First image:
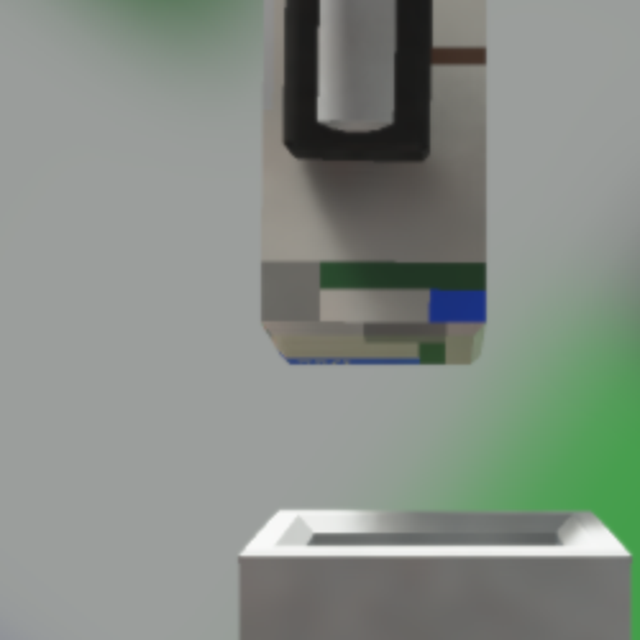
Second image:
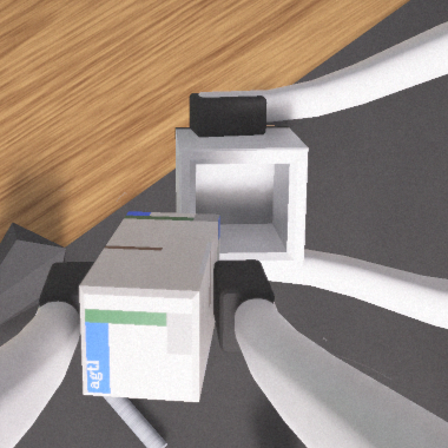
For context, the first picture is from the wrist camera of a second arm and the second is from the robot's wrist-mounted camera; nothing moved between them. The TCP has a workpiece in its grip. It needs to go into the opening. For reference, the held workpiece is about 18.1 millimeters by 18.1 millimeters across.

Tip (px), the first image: (377, 350)
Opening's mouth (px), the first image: (435, 528)
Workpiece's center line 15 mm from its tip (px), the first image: (378, 178)
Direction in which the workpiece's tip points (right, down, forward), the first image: [0.00, 1.00, -0.07]
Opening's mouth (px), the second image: (242, 211)
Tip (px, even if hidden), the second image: (174, 254)
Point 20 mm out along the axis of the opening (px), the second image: (254, 240)
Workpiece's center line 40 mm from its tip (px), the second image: (140, 341)
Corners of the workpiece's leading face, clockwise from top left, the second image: (134, 214), (215, 217), (214, 294), (135, 291)
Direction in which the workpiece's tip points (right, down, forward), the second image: [0.14, -0.25, 0.96]
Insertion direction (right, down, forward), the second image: [-0.02, -0.25, 0.97]
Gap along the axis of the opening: 14 mm
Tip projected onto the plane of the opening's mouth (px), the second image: (172, 233)
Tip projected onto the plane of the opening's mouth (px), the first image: (377, 509)
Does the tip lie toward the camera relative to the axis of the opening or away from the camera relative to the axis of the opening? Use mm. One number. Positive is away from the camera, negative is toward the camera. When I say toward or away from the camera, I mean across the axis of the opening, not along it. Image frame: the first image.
+15
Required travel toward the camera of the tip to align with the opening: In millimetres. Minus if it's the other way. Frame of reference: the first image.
+15
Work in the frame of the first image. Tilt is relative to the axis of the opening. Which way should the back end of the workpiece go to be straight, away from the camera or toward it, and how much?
Toward the camera, 9.3 degrees.
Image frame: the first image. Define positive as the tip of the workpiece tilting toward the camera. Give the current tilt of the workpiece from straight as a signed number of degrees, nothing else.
9.3
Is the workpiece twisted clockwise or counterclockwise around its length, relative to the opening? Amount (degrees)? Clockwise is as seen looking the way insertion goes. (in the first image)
0.0°
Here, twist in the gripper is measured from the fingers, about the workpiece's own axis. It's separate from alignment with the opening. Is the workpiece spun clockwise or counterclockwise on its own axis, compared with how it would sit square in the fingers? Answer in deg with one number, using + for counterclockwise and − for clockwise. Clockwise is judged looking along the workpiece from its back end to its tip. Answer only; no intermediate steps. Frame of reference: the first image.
0.0
